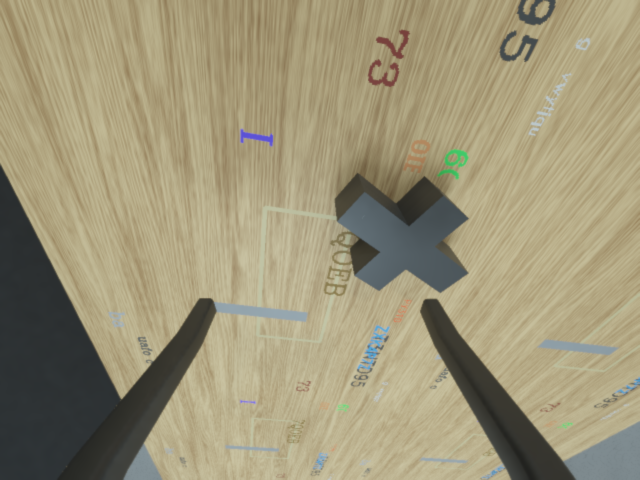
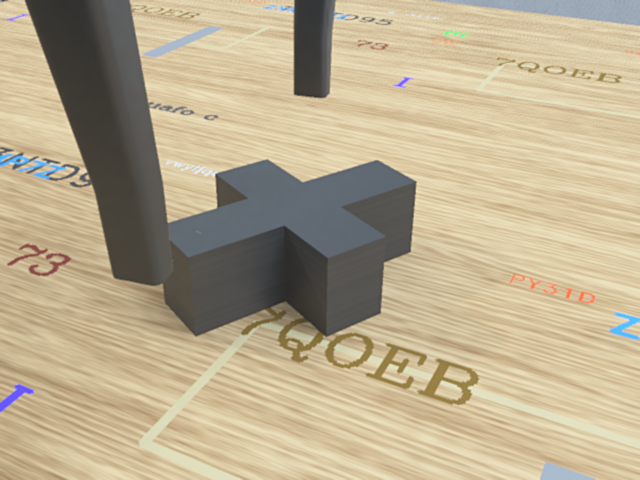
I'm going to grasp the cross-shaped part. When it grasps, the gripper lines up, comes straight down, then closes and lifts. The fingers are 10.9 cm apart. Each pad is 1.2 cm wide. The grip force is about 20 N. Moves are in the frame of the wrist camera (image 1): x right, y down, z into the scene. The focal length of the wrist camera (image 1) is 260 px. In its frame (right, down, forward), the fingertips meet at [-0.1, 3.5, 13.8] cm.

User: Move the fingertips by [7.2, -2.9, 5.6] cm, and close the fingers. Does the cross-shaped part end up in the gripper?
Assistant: Yes.

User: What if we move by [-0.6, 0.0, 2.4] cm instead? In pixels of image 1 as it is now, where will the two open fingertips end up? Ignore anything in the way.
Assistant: [220, 296] and [396, 296]

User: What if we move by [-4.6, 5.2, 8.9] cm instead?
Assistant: [203, 339] and [329, 340]
